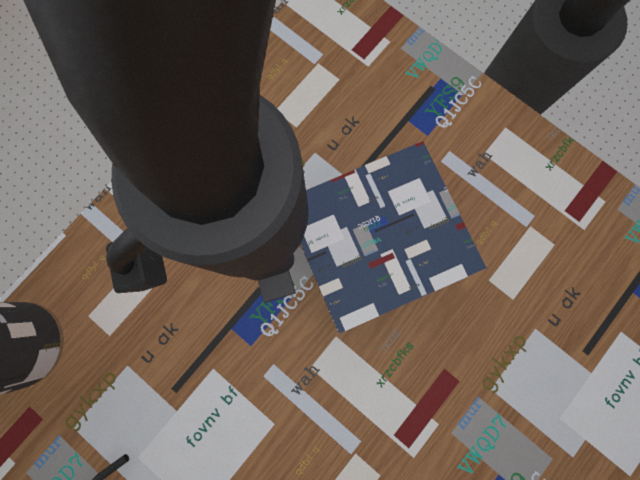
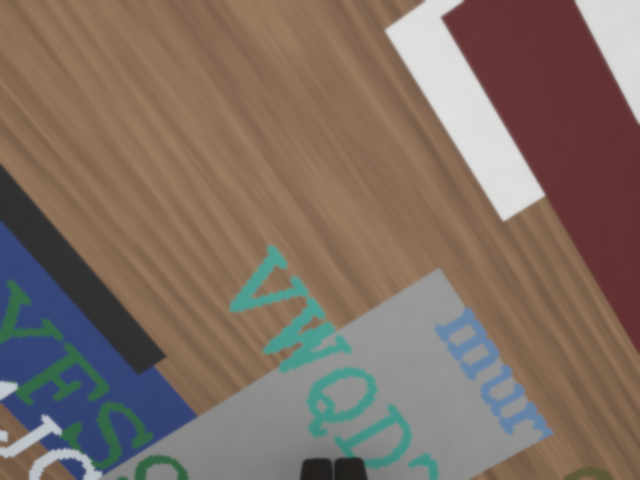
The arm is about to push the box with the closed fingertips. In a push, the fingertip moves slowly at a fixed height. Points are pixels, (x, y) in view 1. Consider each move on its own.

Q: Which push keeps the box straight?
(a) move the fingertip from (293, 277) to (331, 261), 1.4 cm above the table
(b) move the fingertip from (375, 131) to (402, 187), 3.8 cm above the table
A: (a)

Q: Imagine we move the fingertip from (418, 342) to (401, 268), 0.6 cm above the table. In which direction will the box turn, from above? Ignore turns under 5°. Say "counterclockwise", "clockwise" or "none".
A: counterclockwise

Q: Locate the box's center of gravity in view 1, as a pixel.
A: (377, 239)

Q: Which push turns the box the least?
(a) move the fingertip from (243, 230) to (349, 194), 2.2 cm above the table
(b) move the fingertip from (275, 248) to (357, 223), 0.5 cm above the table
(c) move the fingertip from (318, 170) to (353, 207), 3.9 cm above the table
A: (c)

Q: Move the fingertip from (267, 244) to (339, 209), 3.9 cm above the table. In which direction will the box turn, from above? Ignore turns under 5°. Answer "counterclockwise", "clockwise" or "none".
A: clockwise

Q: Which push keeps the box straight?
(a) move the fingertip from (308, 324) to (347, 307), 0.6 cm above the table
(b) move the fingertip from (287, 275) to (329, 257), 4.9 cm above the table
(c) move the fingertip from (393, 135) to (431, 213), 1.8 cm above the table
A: (b)
